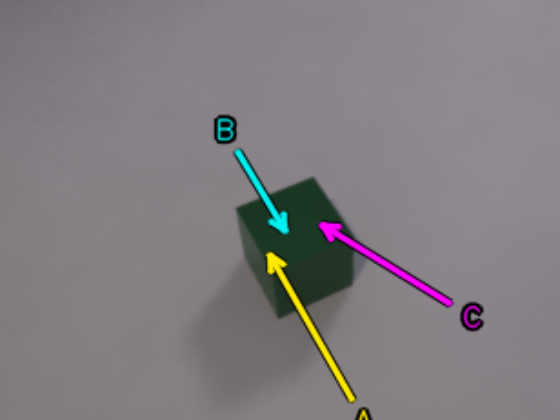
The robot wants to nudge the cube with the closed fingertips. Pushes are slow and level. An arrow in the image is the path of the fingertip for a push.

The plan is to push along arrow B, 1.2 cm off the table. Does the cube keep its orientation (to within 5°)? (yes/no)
yes
